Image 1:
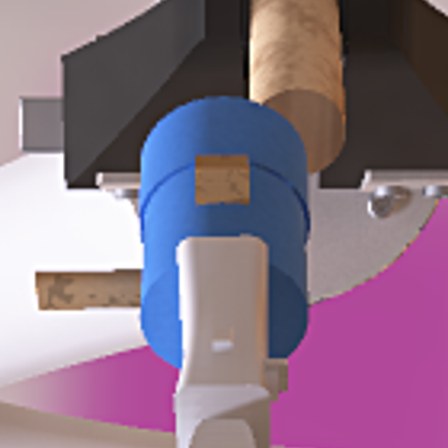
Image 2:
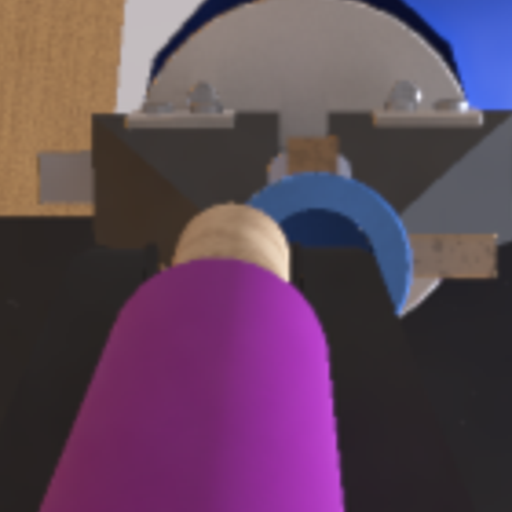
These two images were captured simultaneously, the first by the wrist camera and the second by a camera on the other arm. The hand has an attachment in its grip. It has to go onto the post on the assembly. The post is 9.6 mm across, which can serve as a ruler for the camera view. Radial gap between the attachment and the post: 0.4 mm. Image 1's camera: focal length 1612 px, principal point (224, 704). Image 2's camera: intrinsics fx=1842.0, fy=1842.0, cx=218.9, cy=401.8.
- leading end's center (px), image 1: (224, 165)
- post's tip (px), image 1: (297, 133)
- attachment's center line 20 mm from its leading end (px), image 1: (224, 309)
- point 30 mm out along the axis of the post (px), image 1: (301, 319)
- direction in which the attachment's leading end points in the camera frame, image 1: [0.00, -0.84, 0.54]
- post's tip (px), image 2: (232, 259)
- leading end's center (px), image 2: (317, 268)
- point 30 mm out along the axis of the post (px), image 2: (240, 204)
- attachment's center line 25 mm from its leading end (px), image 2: (309, 252)
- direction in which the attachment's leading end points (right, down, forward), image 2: [-0.02, 0.13, -0.99]
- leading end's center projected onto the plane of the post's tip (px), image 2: (318, 275)
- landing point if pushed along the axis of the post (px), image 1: (224, 147)

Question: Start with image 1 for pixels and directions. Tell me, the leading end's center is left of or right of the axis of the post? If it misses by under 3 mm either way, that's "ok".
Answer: left

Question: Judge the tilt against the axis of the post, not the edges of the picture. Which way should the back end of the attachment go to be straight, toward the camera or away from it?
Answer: Toward the camera, by 7.3°.

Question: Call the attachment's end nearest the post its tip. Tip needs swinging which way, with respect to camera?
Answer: Away from the camera.

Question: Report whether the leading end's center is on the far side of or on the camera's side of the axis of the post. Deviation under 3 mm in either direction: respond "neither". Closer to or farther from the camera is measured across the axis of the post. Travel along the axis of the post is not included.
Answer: neither
